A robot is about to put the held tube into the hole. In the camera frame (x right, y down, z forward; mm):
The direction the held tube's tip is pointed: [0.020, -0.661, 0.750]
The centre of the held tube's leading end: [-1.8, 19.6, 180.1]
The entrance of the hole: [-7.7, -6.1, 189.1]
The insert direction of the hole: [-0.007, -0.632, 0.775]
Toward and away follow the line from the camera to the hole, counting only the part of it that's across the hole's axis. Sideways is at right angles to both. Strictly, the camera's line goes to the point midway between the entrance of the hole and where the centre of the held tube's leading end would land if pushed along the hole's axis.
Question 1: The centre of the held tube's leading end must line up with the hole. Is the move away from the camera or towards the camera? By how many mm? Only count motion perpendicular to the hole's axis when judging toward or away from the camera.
14 mm towards

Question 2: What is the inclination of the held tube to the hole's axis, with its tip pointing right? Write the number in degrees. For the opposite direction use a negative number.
1

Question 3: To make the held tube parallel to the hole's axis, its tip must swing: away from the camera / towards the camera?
Away

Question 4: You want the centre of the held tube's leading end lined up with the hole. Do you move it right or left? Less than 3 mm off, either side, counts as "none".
Left
